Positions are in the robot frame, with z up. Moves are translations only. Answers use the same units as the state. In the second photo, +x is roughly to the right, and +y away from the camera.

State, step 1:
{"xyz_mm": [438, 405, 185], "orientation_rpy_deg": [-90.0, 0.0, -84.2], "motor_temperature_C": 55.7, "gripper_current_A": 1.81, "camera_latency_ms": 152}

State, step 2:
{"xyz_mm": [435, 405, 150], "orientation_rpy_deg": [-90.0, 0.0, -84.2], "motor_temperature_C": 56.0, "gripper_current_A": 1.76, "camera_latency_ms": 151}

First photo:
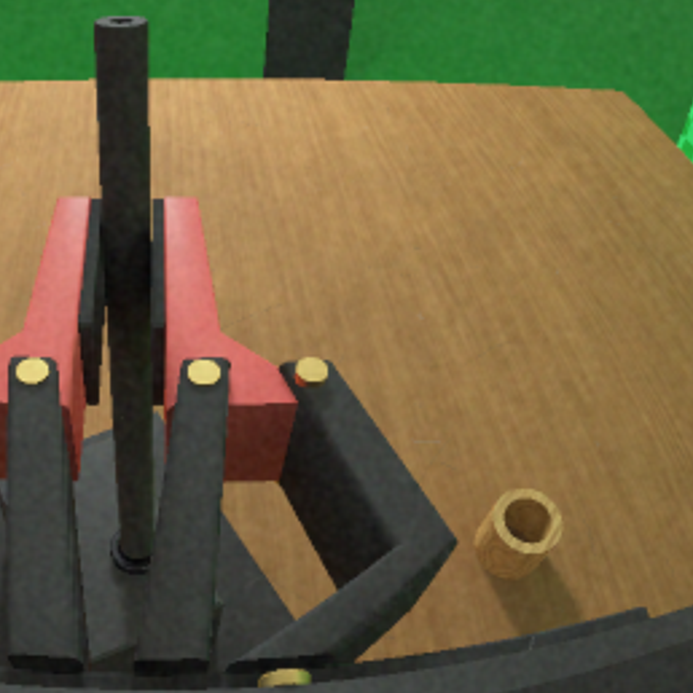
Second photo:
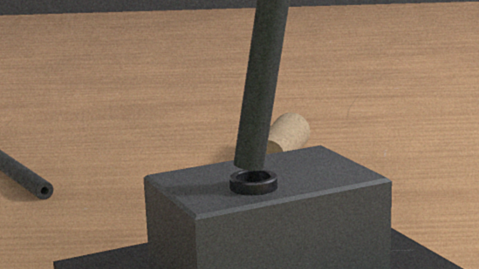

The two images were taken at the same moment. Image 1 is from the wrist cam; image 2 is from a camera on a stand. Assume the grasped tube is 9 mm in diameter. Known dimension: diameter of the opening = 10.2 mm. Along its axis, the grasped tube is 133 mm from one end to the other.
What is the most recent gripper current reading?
1.76 A
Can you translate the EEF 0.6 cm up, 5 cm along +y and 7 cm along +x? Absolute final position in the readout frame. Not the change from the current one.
[505, 455, 156]
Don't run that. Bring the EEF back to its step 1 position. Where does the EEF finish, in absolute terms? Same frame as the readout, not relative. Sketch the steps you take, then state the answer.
Now at [435, 405, 150]
Move by [3, 0, 35]
x: 435 + 3 = 438
y: 405 + 0 = 405
z: 150 + 35 = 185
Answer: [438, 405, 185]
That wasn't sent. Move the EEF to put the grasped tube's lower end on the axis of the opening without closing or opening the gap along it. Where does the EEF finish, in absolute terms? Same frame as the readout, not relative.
[436, 405, 150]
